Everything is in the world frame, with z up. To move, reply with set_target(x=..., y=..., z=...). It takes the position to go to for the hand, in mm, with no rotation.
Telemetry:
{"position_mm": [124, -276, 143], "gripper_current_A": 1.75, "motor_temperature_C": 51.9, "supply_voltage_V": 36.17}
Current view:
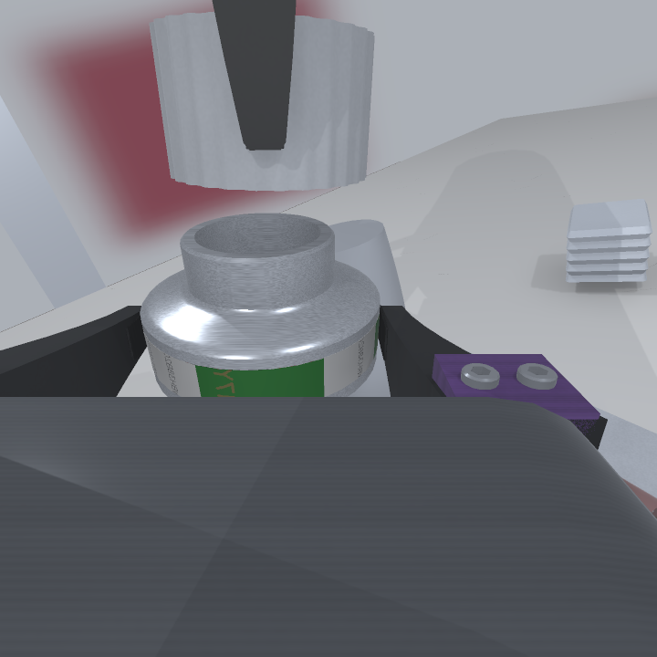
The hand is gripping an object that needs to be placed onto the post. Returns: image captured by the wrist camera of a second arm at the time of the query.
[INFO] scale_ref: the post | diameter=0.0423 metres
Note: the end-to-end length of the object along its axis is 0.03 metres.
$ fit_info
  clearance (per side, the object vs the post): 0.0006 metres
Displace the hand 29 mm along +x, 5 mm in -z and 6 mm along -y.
set_target(x=153, y=-282, z=138)
